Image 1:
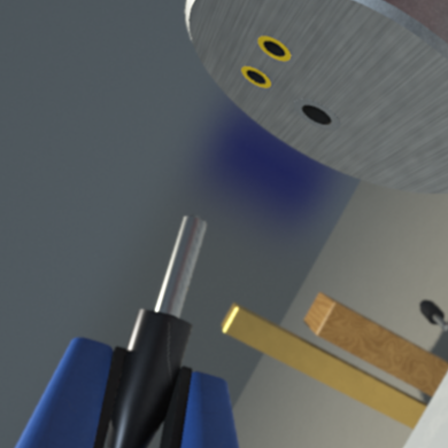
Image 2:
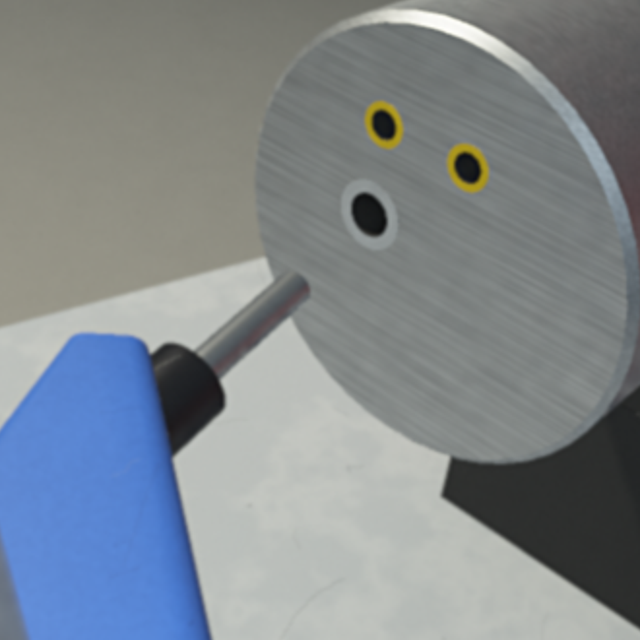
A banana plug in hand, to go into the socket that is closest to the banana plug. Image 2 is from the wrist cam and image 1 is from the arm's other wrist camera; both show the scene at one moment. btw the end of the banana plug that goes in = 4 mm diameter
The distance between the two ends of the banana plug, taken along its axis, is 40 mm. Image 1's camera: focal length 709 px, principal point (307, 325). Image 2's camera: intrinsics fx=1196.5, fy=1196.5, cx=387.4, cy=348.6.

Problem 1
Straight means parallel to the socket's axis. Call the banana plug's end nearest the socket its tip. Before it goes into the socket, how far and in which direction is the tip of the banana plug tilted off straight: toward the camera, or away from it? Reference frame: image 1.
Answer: 5° away from the camera
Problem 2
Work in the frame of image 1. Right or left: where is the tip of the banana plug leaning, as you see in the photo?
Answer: left
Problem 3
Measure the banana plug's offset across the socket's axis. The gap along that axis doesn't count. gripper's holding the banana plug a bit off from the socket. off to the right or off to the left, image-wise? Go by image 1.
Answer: to the right
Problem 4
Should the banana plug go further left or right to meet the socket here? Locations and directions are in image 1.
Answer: left
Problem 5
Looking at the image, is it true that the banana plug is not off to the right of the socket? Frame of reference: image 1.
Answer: No
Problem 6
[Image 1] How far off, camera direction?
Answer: 2.3 mm too close to the camera.
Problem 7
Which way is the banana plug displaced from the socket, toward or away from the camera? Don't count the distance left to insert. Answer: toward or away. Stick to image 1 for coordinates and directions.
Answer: toward
